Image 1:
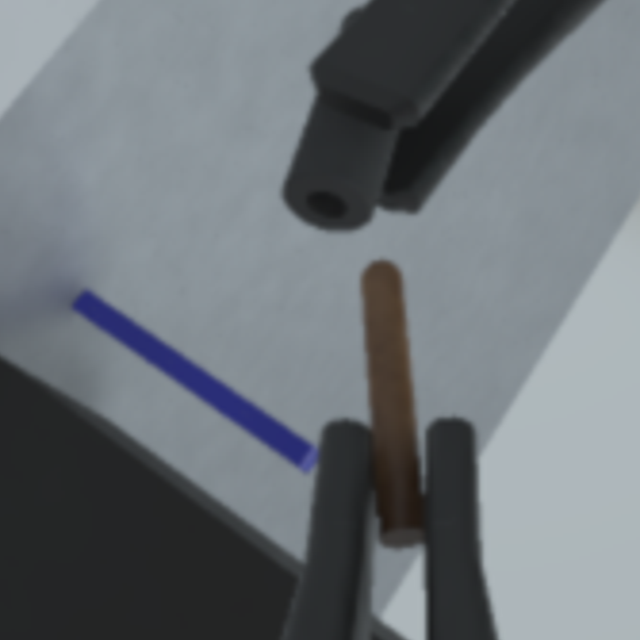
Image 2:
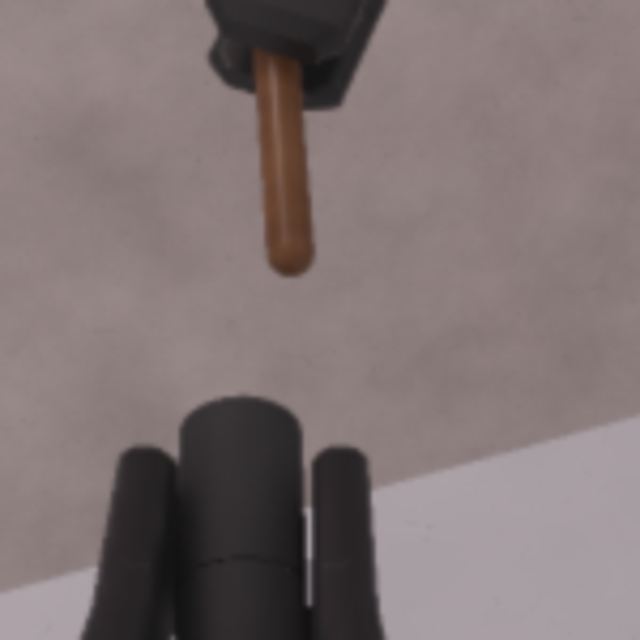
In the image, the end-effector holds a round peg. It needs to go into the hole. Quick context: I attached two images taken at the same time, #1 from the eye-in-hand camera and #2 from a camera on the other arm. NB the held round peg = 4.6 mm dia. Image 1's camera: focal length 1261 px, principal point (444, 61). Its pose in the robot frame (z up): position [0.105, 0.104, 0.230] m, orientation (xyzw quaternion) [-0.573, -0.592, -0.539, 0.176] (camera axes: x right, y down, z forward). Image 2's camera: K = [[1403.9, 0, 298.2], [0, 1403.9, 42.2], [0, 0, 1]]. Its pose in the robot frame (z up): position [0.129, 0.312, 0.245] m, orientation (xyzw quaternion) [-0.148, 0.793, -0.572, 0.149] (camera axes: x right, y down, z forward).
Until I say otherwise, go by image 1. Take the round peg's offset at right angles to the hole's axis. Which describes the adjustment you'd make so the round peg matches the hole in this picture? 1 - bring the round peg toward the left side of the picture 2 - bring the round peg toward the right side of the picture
1
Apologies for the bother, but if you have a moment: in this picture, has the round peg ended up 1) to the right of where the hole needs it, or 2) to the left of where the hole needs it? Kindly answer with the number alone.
1
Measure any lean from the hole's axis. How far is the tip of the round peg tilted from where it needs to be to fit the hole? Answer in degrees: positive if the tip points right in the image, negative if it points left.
-17°
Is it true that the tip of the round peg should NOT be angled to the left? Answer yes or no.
yes
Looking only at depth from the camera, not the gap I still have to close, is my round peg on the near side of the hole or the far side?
It's on the near side.
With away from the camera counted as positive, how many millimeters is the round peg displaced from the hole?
-6.9 mm
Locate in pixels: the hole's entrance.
(326, 205)
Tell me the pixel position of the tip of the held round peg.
(380, 263)
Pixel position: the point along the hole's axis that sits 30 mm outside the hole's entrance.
(250, 441)
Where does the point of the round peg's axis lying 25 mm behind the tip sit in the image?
(399, 490)
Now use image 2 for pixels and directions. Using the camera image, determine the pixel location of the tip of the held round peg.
(292, 275)
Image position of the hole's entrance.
(240, 429)
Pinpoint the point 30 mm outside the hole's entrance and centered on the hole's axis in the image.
(238, 187)
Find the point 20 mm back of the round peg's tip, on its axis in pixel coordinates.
(278, 88)
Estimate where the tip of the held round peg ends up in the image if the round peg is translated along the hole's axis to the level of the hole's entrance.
(296, 367)
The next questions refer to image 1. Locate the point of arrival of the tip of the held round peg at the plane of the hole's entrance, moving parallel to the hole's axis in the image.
(400, 189)
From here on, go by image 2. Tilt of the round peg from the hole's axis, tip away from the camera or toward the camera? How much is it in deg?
Away, 17 deg
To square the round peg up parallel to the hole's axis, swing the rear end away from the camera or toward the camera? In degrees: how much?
Away, 17 deg
